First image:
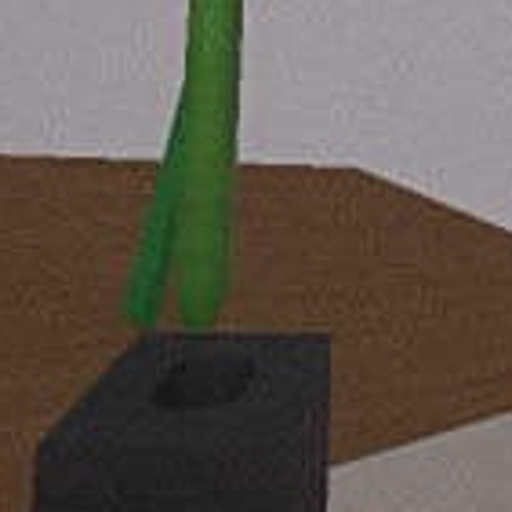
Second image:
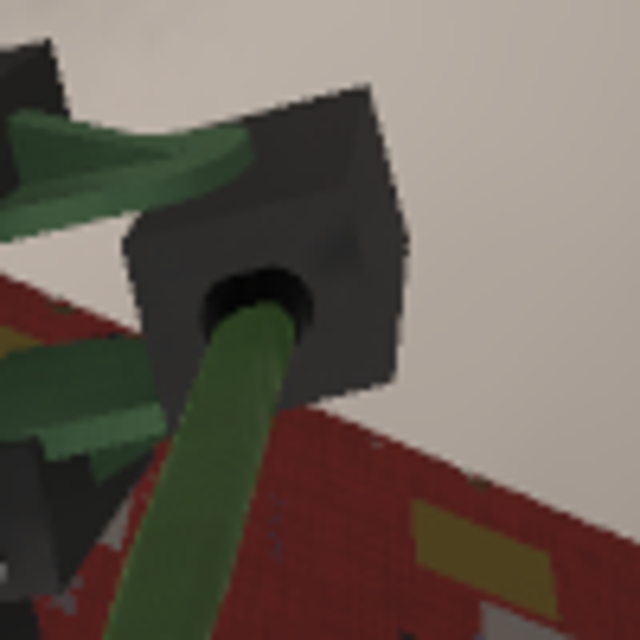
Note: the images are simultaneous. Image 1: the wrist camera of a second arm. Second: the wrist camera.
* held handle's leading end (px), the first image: [201, 322]
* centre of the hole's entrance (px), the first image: [206, 380]
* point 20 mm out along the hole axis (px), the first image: [216, 168]
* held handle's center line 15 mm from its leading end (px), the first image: [208, 167]
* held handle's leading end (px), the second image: [259, 319]
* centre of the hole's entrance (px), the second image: [256, 312]
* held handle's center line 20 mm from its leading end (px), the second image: [228, 416]
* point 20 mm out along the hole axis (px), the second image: [225, 405]
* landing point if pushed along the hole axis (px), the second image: [265, 299]
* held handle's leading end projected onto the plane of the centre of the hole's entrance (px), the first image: [198, 374]
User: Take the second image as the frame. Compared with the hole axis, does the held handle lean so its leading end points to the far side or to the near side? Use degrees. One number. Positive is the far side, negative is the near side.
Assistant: 0
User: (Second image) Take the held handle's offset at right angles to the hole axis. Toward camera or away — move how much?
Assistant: 1.7 mm away from the camera.
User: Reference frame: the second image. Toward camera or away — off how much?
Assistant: 1.7 mm toward the camera.
